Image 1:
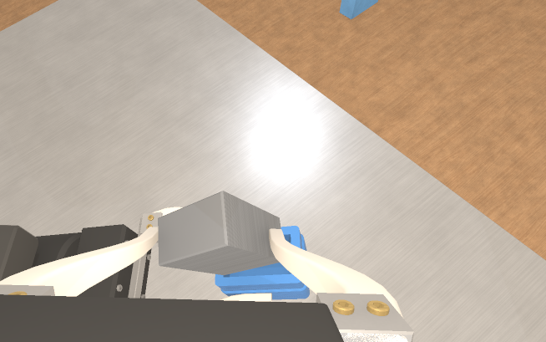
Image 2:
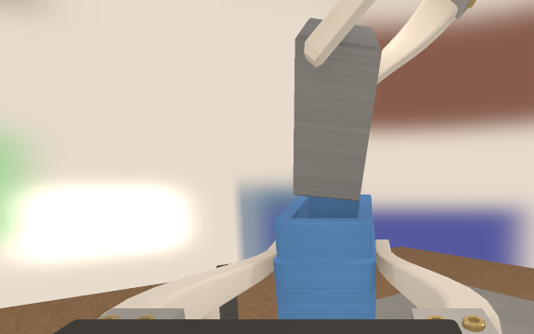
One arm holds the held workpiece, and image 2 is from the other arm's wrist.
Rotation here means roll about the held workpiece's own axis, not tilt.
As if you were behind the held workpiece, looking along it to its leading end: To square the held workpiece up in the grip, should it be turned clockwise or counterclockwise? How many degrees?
clockwise, 8.5 degrees

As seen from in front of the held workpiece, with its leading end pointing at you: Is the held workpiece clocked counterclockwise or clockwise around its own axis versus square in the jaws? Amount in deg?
clockwise, 8.5 degrees

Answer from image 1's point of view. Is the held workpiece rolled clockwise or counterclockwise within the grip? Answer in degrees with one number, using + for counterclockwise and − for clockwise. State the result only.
+8.5
